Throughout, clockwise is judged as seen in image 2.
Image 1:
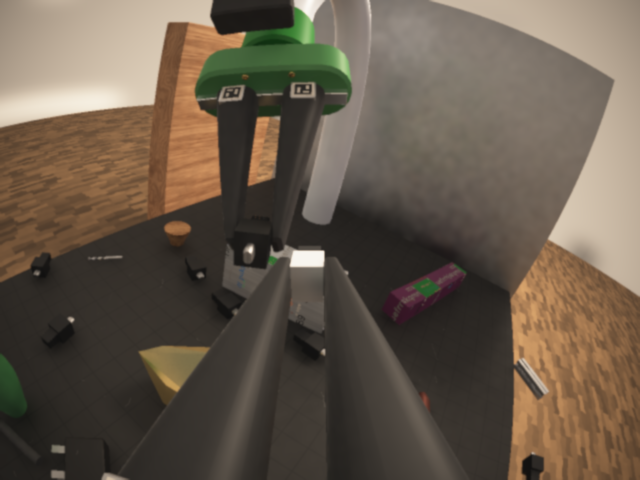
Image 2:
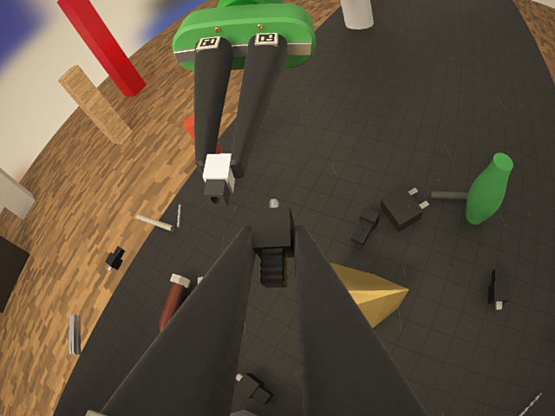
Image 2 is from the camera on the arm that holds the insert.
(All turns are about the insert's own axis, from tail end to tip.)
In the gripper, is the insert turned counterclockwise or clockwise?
counterclockwise
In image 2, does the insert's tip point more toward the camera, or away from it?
away
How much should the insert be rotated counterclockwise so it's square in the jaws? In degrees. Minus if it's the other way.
-8
